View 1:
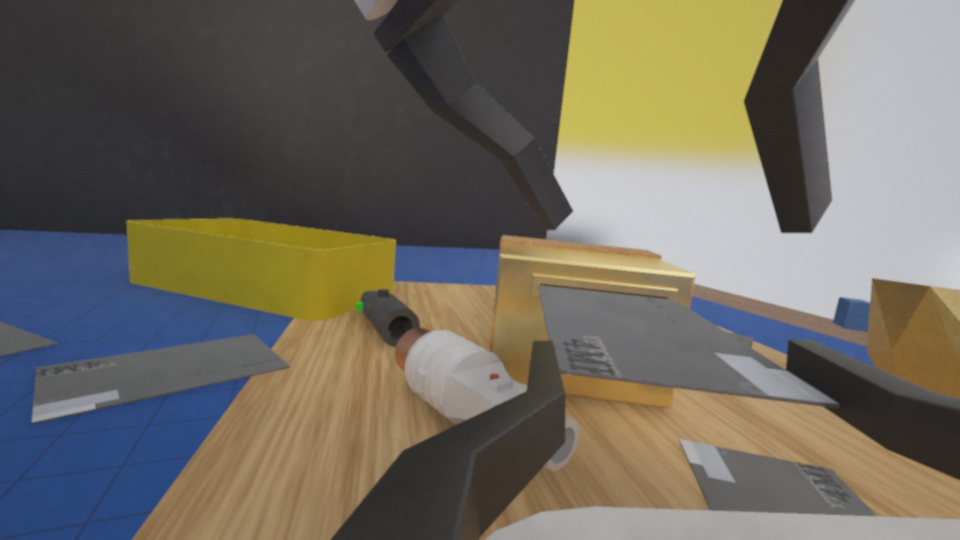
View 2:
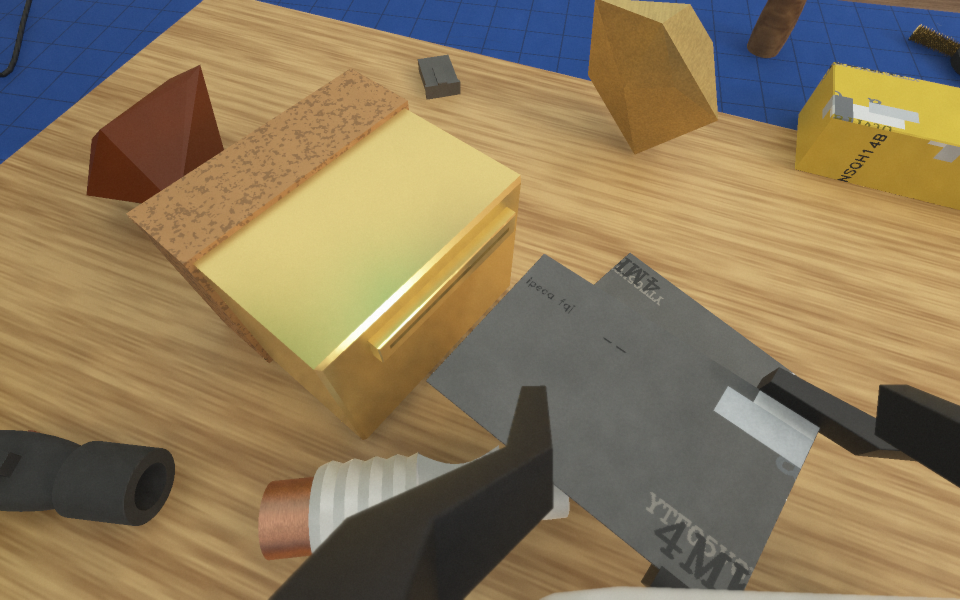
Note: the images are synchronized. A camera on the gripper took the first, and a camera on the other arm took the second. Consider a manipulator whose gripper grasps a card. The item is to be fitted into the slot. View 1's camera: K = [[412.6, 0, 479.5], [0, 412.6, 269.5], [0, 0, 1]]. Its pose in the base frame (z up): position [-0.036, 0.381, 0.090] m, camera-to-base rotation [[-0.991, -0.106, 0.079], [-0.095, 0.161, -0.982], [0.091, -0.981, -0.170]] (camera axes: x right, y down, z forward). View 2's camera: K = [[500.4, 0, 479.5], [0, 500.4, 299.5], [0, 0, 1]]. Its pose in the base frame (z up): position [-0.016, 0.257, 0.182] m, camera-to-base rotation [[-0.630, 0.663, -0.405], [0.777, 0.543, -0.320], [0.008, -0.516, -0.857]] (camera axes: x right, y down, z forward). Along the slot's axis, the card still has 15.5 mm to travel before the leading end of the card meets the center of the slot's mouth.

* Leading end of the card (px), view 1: [605, 293]
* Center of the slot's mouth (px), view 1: [603, 292]
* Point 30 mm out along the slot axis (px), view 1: [619, 310]
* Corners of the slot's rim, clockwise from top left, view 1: [540, 283], [667, 297], [666, 301], [540, 287]
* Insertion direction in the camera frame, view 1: [0.10, -0.16, 0.98]
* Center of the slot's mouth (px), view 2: [453, 283]
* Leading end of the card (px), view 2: [489, 312]
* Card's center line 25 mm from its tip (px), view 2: [561, 363]
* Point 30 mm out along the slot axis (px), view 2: [533, 340]
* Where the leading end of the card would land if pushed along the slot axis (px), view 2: [448, 284]
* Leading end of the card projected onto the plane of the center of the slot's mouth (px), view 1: [598, 285]
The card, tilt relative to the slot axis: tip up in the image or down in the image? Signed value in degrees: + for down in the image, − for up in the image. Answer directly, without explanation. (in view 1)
0
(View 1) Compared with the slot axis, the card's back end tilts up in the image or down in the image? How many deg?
0°
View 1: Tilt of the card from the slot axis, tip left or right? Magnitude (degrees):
0°
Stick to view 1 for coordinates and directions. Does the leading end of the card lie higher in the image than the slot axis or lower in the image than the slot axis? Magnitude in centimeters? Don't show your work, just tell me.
Higher, 0.3 cm
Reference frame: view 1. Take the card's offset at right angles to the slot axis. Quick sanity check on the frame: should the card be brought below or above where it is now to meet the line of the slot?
Below
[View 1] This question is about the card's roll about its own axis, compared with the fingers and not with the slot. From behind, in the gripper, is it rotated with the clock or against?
with
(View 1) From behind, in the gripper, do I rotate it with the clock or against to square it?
against
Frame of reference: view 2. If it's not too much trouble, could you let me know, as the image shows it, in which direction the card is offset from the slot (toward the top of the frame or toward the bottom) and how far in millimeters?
Toward the bottom of the frame, 1 mm
